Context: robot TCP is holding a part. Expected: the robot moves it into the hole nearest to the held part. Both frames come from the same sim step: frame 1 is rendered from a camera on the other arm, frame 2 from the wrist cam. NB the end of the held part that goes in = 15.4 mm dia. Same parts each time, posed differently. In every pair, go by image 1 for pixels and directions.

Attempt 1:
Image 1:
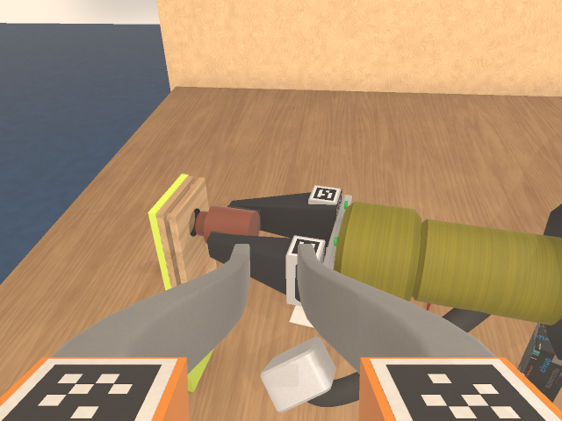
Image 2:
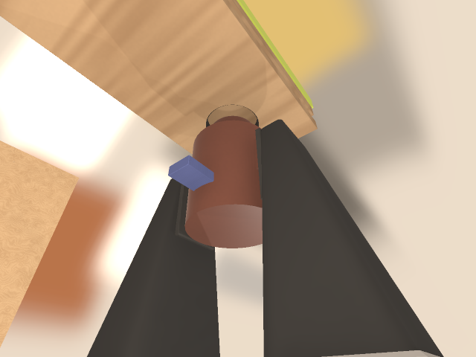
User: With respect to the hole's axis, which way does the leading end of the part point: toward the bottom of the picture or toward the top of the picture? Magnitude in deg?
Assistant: 0°

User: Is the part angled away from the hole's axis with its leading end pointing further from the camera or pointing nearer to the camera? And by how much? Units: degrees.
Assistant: 0°

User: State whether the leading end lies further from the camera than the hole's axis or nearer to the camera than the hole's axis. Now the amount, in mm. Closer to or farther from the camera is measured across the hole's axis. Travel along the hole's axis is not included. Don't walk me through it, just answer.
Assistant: 0.0 mm

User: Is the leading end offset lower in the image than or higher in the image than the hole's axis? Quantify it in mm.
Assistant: 0.0 mm
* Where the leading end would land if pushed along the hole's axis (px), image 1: (195,222)
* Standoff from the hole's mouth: 3.3 mm

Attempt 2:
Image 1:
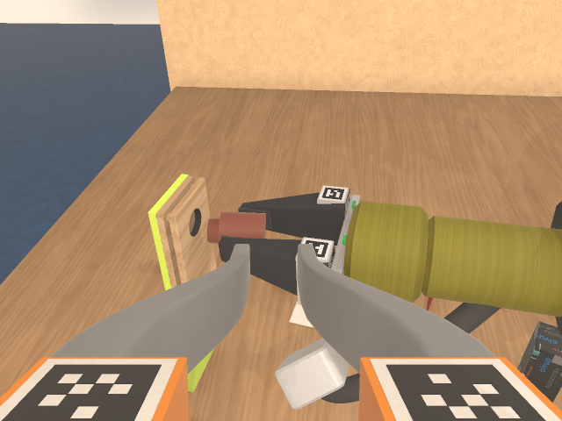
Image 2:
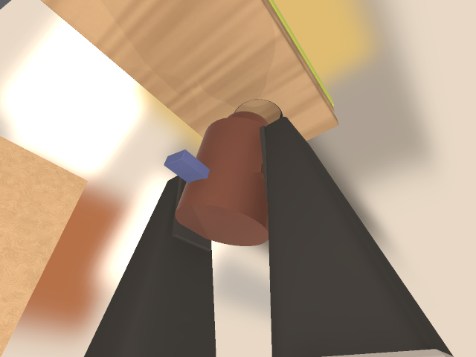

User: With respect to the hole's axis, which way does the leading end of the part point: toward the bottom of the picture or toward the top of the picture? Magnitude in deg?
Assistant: Down, 7°

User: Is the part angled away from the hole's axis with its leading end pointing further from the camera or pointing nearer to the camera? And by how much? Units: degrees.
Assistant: Nearer, 12°

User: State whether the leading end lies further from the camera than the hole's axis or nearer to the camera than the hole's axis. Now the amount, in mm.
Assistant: Further, 3.7 mm

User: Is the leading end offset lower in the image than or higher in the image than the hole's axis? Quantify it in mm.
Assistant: Lower, 3.6 mm
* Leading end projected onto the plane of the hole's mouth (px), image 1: (196,228)
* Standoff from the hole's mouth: 8.3 mm

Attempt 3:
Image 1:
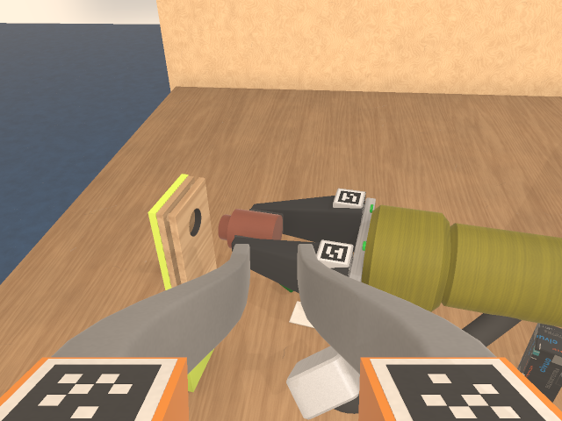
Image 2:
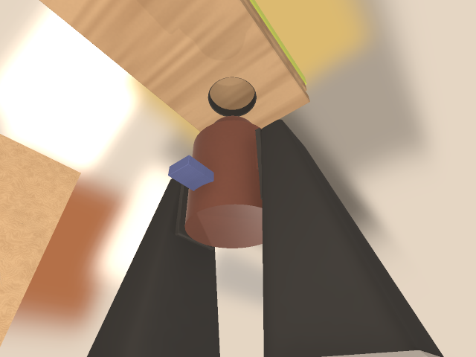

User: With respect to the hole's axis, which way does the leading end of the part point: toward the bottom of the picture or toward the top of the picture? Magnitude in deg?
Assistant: 0°

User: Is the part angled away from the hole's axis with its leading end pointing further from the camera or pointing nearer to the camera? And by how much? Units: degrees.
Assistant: 0°

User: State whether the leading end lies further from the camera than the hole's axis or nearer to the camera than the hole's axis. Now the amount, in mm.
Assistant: 0.0 mm

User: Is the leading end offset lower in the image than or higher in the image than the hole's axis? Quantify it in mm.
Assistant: 0.0 mm
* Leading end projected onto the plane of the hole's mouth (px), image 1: (195,222)
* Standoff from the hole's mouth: 18.0 mm

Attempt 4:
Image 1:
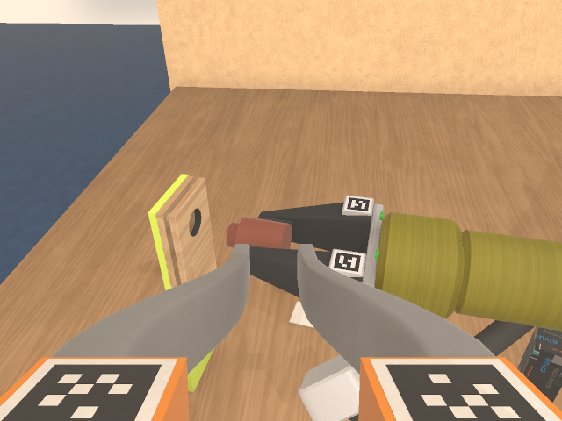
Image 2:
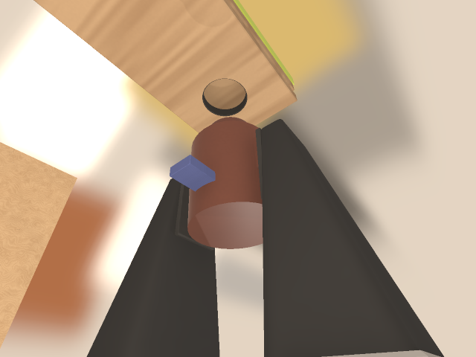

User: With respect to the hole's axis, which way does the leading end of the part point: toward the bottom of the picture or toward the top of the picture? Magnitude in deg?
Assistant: Up, 1°

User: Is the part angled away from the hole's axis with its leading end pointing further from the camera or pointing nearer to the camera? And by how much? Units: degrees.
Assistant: Further, 1°

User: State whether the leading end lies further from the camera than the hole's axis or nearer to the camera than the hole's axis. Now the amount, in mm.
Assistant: Nearer, 1.3 mm

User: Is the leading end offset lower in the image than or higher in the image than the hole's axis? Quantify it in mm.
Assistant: Lower, 3.8 mm
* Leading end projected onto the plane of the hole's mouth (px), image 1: (193,228)
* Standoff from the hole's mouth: 24.3 mm

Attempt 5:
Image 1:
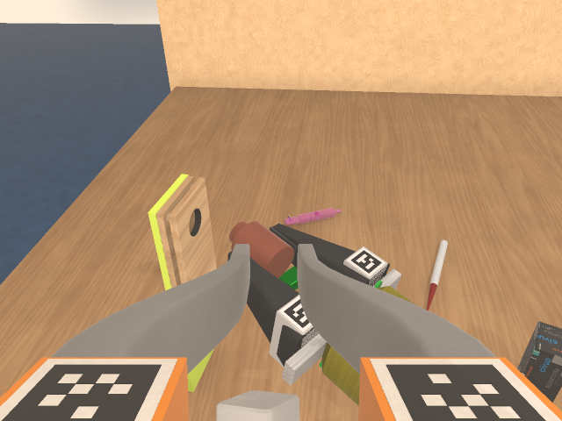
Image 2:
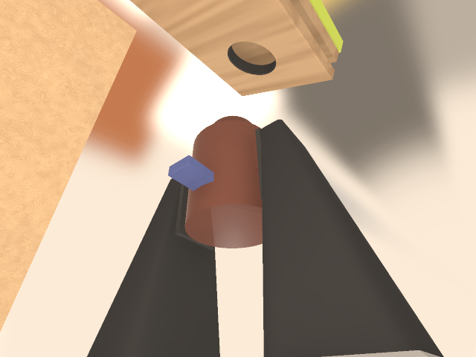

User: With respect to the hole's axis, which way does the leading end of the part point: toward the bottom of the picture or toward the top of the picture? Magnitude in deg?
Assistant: Up, 25°

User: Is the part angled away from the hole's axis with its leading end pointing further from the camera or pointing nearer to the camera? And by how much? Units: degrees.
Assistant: Further, 17°

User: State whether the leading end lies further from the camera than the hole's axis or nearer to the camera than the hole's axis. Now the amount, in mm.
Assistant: Nearer, 1.2 mm

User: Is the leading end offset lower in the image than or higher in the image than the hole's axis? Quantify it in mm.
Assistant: Lower, 1.6 mm
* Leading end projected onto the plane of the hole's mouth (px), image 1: (194,224)
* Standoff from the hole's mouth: 28.6 mm

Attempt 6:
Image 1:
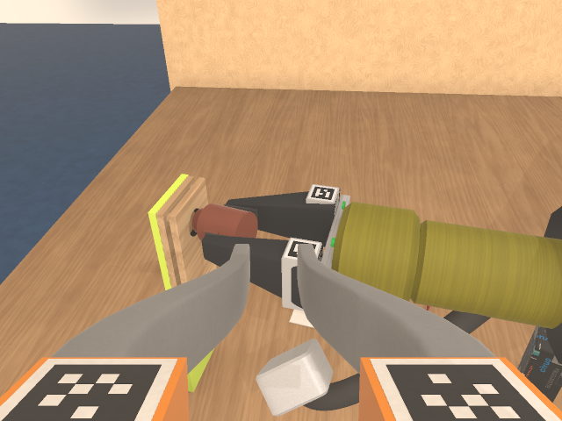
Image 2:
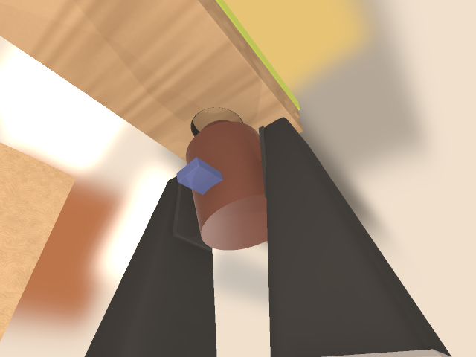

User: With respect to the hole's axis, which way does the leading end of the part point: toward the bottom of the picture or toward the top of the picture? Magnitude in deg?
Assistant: Up, 5°

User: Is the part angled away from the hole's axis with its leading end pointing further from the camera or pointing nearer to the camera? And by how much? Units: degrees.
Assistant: Further, 13°

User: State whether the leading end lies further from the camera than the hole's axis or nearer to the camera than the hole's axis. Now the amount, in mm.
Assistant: Nearer, 0.7 mm

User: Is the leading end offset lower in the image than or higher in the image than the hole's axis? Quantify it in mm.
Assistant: Higher, 1.6 mm
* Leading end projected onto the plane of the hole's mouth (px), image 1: (195,219)
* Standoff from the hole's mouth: 2.8 mm
